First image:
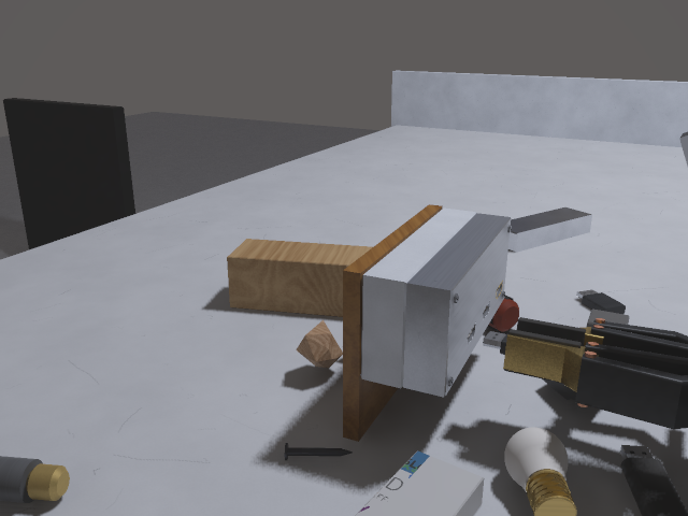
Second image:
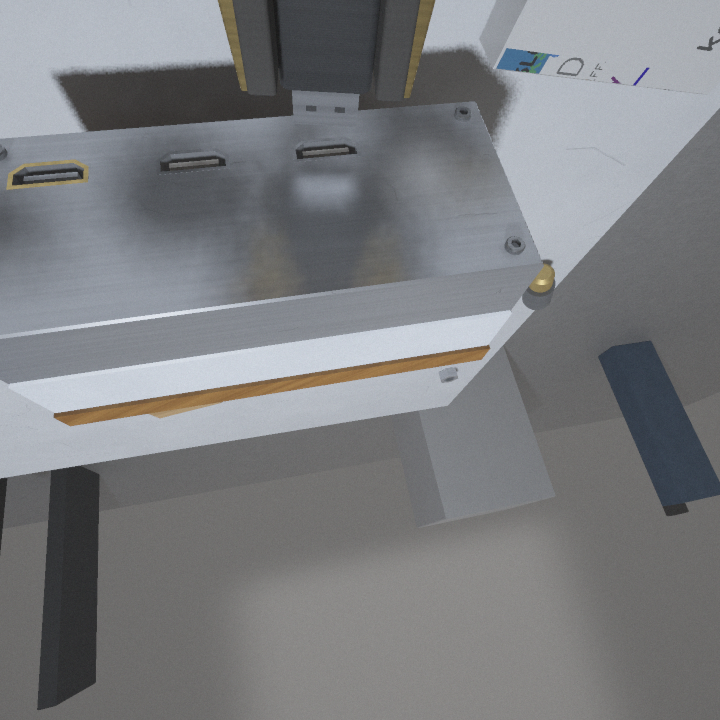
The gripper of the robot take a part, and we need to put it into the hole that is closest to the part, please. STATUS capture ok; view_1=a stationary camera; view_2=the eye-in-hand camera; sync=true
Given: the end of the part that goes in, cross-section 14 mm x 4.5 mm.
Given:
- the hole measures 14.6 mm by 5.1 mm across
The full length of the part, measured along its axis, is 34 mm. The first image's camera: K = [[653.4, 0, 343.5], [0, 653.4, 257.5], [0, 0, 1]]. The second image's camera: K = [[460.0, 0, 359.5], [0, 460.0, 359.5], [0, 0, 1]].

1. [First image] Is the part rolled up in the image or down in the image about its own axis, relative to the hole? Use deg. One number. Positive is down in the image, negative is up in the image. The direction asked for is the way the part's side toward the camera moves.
-10
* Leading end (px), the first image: (486, 338)
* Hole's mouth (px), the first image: (471, 334)
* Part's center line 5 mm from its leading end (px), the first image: (496, 340)
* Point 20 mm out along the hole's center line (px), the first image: (511, 342)
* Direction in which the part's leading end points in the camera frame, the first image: [-0.90, -0.15, 0.41]
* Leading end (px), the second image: (325, 119)
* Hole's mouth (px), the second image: (325, 148)
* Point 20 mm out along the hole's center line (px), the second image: (325, 67)
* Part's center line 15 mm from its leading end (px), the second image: (326, 52)
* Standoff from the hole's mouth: 7.5 mm
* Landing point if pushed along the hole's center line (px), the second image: (325, 146)
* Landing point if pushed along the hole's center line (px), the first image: (471, 335)
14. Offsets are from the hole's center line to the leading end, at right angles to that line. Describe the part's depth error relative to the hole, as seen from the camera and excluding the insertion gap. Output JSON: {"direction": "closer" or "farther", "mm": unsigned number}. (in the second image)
{"direction": "farther", "mm": 0.8}
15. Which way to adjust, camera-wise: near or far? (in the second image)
Near.
